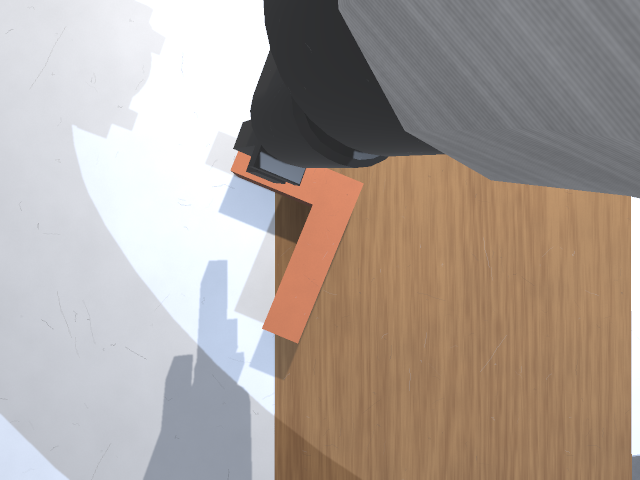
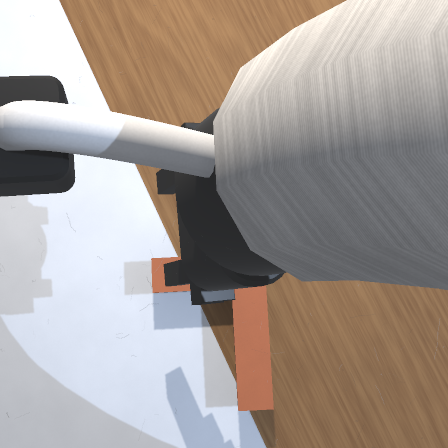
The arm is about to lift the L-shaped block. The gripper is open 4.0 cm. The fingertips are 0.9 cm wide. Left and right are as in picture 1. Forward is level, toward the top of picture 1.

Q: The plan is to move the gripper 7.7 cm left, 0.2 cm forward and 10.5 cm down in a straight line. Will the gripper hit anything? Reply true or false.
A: false
